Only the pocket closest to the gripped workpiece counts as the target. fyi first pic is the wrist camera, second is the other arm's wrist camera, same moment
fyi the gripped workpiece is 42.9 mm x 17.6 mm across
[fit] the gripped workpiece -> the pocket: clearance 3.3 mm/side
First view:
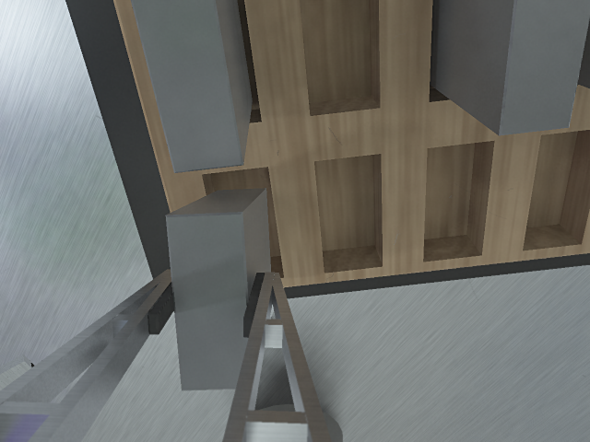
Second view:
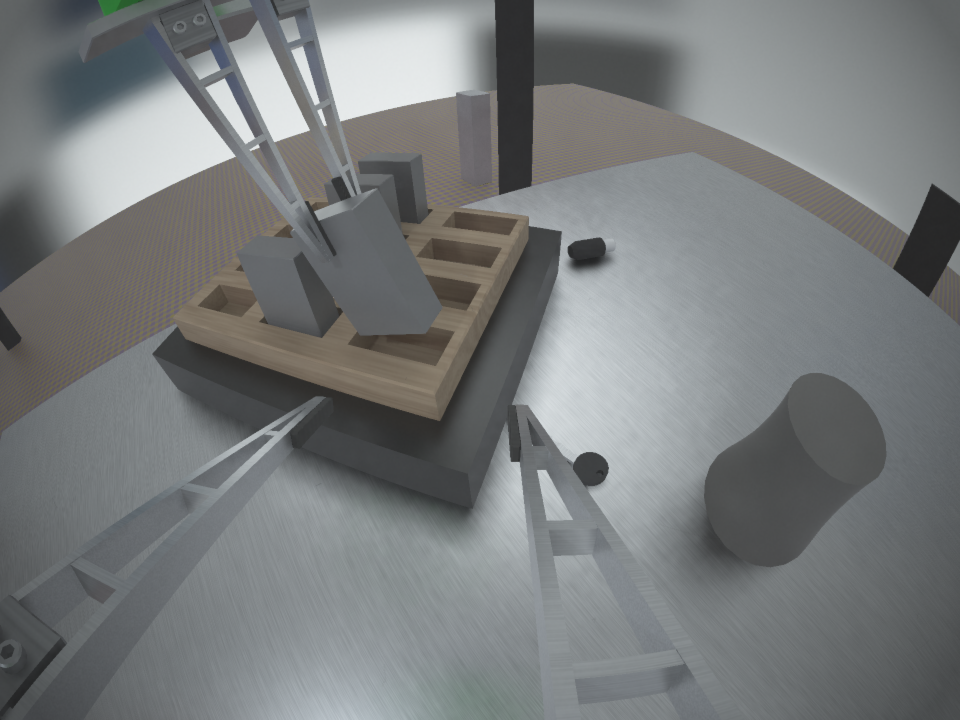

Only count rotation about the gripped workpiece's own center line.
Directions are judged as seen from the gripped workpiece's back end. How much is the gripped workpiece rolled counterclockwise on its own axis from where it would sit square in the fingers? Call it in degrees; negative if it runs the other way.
+4
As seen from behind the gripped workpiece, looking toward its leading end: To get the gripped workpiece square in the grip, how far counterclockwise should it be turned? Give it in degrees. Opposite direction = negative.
-4
